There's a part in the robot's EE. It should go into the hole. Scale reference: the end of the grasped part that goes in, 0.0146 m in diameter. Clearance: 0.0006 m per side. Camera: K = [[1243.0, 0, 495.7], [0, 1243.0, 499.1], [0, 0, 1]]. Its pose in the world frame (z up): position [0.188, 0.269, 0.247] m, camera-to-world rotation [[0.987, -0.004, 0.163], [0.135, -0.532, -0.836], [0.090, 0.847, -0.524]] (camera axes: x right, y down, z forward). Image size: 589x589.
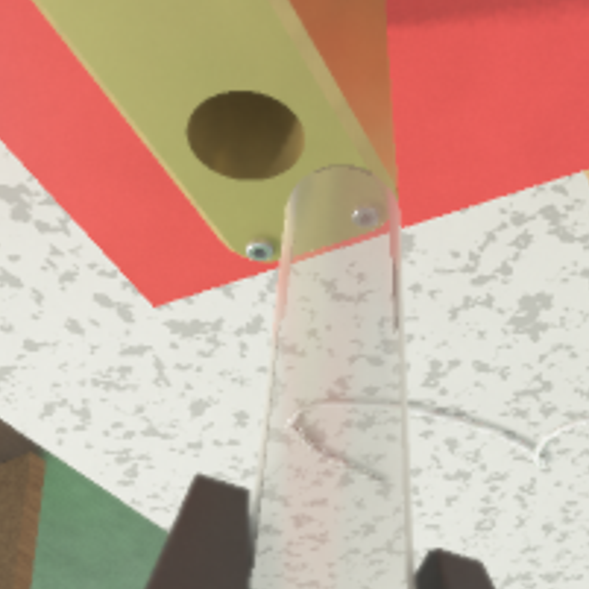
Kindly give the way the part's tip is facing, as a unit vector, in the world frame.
[0.05, -0.32, -0.95]
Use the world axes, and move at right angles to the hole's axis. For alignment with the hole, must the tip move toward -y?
Yes
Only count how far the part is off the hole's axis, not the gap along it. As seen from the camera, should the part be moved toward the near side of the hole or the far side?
far
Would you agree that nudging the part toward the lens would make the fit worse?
Yes
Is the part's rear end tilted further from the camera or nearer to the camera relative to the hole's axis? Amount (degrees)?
18.5° nearer
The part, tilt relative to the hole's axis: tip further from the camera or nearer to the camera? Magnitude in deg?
18.5° further
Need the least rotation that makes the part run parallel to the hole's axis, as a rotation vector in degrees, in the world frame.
[18, 3, 0]
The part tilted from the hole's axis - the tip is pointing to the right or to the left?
Right
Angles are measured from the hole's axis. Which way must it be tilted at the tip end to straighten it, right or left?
left
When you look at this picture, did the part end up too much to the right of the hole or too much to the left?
right
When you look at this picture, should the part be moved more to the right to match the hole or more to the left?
left
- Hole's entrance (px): [246, 137]
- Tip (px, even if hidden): [343, 214]
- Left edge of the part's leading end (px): [292, 212]
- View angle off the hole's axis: 42.0°
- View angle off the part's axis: 26.6°
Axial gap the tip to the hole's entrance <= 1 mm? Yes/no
No
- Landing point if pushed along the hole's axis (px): [340, 122]
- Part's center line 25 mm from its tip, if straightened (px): [348, 368]
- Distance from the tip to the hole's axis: 13.1 mm
